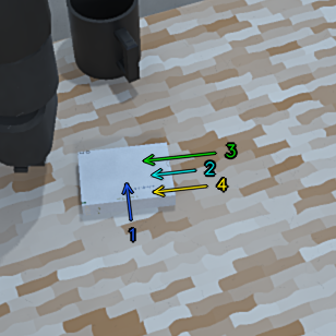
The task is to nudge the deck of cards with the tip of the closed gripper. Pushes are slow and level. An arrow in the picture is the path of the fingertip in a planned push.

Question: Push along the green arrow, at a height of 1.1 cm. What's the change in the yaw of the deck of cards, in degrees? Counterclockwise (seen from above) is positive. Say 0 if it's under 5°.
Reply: 7
